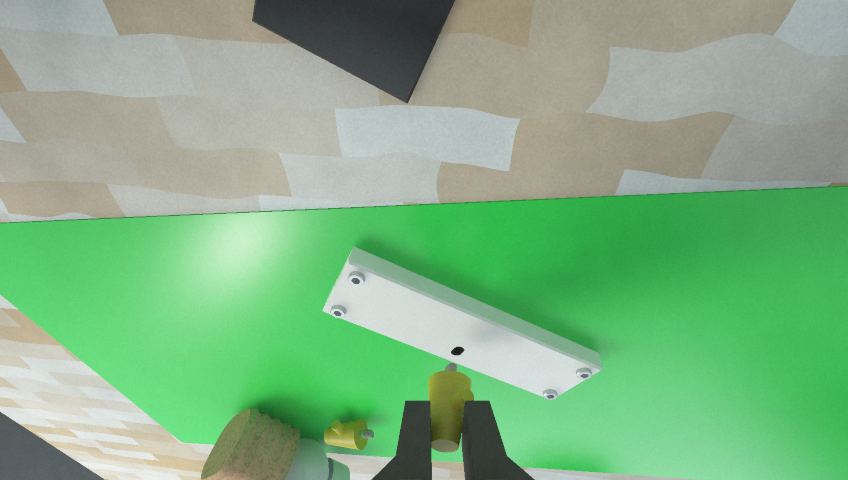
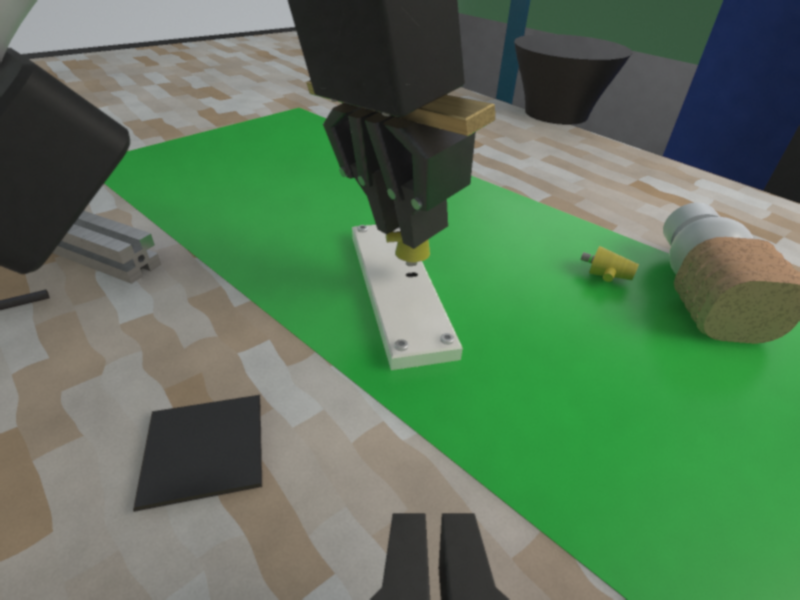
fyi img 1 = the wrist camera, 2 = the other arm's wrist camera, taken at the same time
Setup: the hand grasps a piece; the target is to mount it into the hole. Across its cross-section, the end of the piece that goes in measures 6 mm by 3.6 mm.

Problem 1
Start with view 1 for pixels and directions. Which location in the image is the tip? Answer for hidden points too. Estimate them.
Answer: [451, 366]
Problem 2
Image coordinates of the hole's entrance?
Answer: [457, 351]
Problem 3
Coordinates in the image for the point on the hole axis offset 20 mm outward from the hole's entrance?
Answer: [455, 397]
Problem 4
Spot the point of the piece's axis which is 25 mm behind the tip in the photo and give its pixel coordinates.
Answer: [445, 433]
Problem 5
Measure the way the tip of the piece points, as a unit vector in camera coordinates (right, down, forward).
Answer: [0.14, -0.62, 0.78]
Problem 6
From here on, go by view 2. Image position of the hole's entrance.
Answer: [411, 274]
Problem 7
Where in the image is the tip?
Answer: [411, 264]
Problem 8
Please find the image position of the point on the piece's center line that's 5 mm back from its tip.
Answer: [412, 256]
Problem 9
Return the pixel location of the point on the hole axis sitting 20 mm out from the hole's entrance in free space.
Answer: [413, 242]
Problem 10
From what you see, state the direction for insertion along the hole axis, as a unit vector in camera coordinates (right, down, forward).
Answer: [-0.04, 0.78, 0.63]
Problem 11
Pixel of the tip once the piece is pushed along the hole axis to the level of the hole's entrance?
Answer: [410, 278]
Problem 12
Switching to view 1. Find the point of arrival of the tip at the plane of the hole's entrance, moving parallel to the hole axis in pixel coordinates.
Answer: [452, 346]
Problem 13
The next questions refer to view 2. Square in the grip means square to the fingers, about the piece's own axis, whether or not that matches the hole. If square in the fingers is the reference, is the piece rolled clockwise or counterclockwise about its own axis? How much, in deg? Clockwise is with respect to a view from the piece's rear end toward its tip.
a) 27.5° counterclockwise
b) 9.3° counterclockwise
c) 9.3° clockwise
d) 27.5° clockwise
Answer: d
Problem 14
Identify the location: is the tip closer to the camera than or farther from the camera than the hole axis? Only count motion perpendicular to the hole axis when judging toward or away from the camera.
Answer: closer
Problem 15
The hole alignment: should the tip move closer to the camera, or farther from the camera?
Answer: farther
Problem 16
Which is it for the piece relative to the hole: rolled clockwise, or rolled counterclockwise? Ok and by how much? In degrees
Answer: clockwise, 0.9°
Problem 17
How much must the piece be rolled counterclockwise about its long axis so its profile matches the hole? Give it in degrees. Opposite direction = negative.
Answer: 0.9
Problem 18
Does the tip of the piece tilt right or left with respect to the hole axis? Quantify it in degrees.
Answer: left, 0.6°
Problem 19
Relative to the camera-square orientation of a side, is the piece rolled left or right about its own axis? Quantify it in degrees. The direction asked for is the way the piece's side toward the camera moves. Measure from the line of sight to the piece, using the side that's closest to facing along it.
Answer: Hard to tell from this view: somewhere between 4.0° right and 39.0° right. I'd look again from closer, or from another side.
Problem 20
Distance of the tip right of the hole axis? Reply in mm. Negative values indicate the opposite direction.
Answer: 0
